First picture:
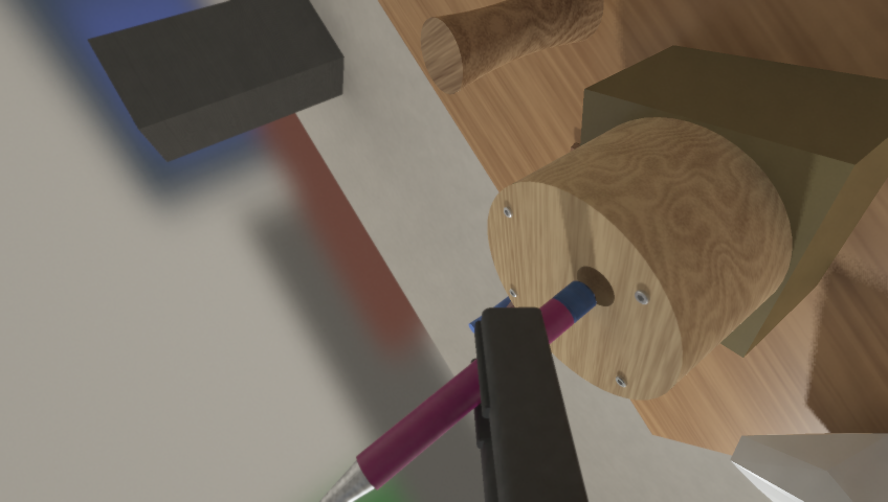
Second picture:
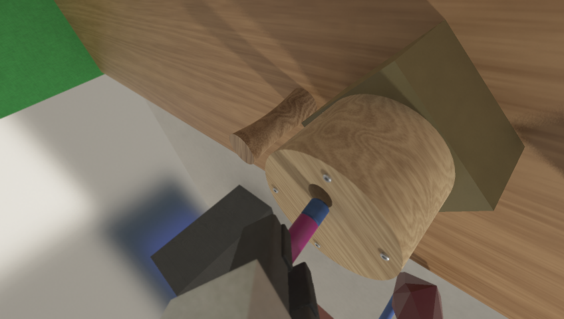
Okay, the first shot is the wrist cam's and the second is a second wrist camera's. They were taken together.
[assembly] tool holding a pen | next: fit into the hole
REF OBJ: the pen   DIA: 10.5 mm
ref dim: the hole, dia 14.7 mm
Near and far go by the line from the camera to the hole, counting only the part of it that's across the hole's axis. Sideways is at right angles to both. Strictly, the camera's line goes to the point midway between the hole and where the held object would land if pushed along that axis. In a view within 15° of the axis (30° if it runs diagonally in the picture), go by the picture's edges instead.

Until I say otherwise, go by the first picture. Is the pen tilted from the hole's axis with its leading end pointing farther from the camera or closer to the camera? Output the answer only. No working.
closer
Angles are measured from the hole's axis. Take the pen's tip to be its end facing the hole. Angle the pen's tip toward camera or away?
away
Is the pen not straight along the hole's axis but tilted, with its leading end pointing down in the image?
no
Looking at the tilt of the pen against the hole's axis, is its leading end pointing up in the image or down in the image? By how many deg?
3° up
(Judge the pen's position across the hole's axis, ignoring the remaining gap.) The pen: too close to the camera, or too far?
Too far
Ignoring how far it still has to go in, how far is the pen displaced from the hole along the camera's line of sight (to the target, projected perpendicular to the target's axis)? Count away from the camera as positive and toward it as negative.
+5.1 mm
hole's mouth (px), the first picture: (594, 286)
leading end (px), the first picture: (585, 292)
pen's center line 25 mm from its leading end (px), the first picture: (528, 339)
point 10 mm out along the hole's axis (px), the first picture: (572, 302)
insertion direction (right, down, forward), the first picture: [0.81, -0.47, 0.34]
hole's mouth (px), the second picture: (319, 195)
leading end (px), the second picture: (321, 204)
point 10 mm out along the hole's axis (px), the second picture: (306, 209)
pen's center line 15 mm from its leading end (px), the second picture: (303, 227)
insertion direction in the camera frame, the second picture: [0.69, -0.57, 0.45]
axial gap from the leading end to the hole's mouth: 0.7 mm
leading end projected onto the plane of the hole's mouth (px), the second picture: (322, 203)
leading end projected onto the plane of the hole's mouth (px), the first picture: (587, 290)
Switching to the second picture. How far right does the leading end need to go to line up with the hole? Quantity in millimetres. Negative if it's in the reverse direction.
-3.2
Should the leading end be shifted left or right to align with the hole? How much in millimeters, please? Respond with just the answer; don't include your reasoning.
3.2 mm left
